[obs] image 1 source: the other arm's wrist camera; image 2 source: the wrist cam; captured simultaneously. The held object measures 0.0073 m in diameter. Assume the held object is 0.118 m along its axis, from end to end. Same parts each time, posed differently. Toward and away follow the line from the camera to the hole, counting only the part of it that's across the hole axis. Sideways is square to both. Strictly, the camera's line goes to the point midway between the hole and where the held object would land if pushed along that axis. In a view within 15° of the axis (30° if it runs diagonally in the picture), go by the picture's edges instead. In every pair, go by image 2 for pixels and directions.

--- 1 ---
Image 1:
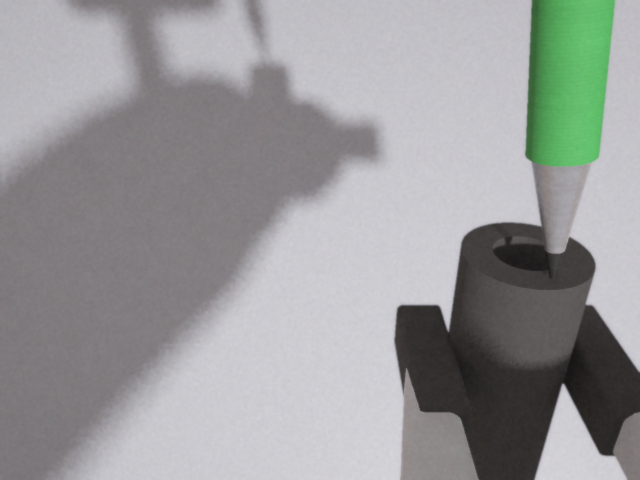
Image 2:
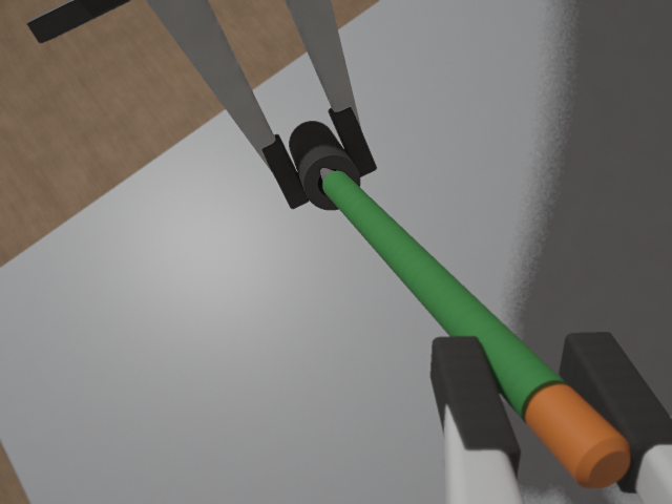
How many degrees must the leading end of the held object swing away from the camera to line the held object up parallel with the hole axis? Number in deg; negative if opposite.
4
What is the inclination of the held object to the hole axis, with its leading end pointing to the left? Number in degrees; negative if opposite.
7
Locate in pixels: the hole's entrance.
(332, 183)
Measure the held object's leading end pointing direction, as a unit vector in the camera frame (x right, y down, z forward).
[-0.29, -0.40, 0.87]

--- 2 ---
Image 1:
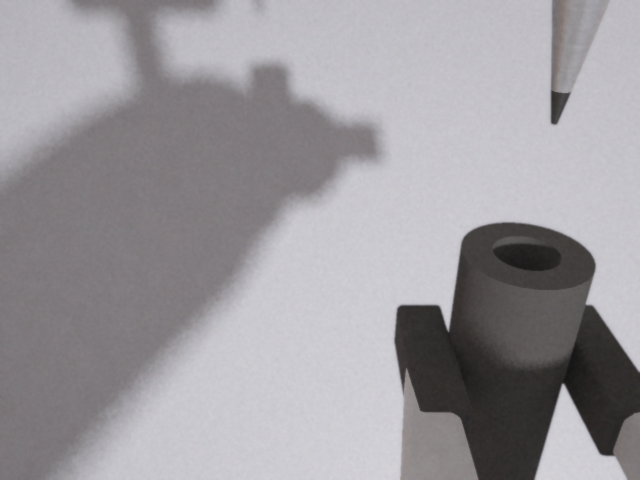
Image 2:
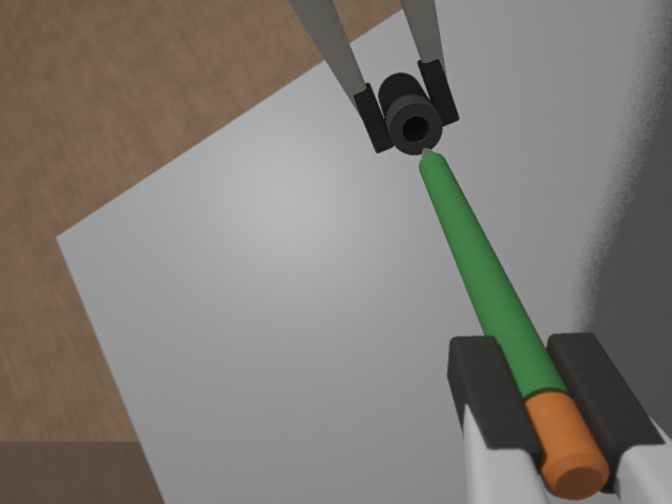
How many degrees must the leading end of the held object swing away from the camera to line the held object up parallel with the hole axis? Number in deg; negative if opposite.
0
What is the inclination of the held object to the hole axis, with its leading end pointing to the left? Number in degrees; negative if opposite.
0
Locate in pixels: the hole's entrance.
(416, 129)
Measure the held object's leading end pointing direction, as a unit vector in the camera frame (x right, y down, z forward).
[-0.02, -0.47, 0.88]

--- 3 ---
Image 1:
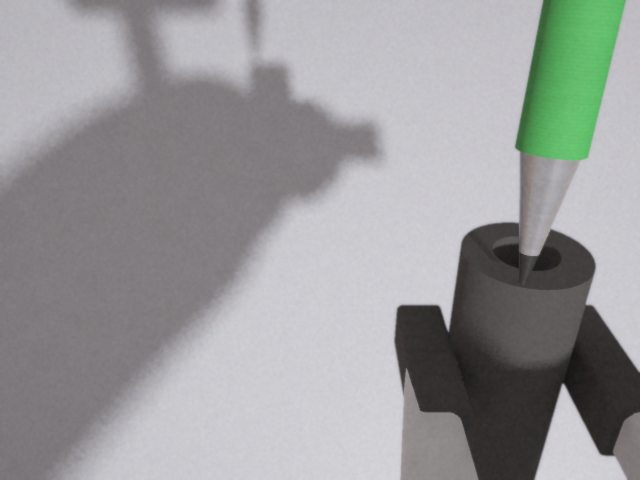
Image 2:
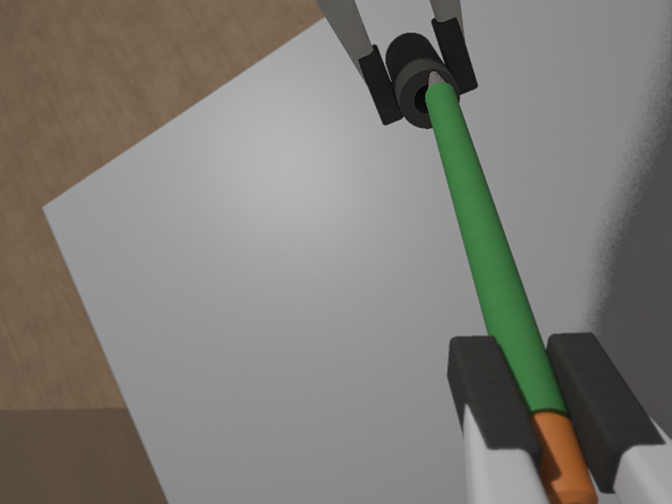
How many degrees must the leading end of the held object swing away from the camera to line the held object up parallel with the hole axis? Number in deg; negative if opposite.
8
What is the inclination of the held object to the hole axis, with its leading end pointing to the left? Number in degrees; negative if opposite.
-5
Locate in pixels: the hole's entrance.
(429, 99)
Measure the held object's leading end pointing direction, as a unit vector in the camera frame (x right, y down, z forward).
[-0.02, -0.66, 0.75]

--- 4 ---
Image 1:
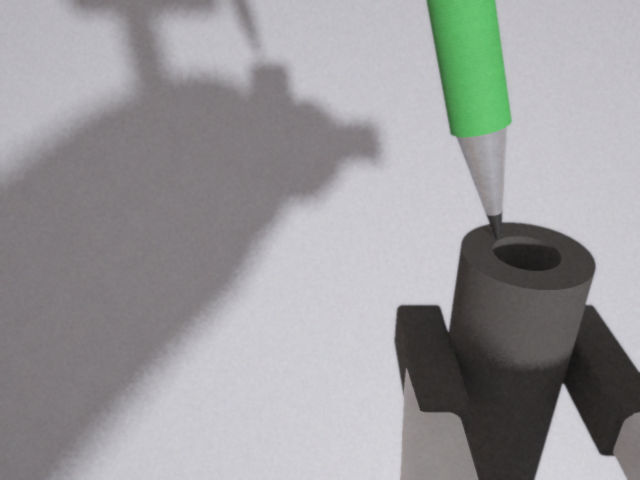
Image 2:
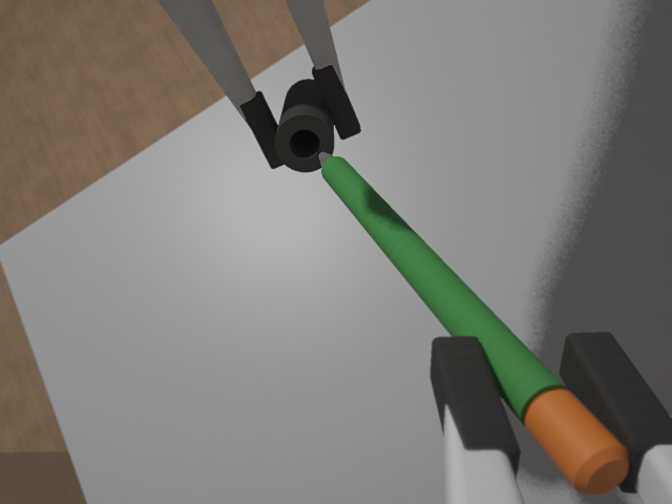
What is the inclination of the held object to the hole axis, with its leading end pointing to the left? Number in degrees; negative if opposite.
17
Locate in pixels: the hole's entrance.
(304, 144)
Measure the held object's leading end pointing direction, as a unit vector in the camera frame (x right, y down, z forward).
[-0.30, -0.45, 0.84]
